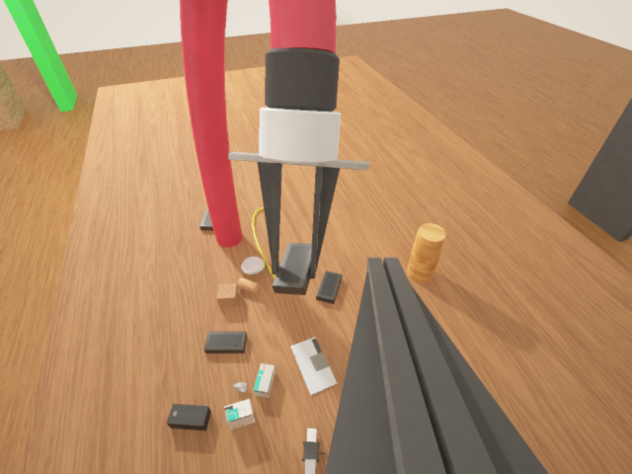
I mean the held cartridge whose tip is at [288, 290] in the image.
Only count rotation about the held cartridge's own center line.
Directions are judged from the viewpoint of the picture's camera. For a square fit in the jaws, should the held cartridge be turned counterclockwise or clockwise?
Clockwise
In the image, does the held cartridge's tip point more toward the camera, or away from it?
Toward
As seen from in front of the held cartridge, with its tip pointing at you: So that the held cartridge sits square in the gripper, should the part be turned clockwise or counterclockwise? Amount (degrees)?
Clockwise, 9.3°
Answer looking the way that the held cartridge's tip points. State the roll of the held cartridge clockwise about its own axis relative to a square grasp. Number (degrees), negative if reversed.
9.3
